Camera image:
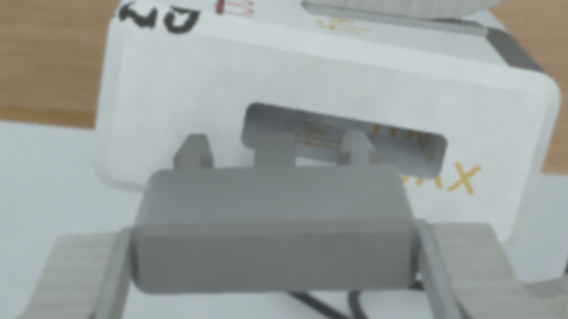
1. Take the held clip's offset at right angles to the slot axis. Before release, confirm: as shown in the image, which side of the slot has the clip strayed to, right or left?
Left
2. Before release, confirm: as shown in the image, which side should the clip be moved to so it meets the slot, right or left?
Right
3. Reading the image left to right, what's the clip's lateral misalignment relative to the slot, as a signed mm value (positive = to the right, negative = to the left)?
-9.3 mm
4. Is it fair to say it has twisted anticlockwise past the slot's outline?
Yes
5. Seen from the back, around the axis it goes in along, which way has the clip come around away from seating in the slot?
Counterclockwise
